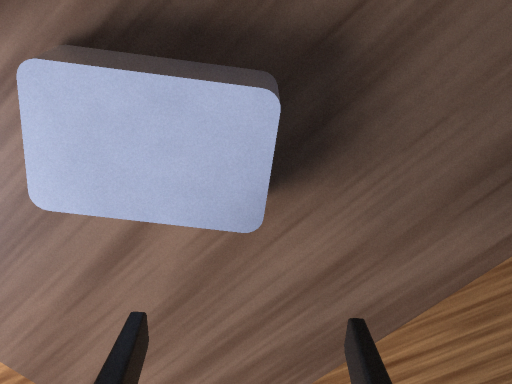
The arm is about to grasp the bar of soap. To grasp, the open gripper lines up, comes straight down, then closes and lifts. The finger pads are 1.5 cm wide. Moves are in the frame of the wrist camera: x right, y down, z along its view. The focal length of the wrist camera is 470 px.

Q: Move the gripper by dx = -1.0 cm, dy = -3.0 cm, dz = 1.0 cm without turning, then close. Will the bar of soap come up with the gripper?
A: No
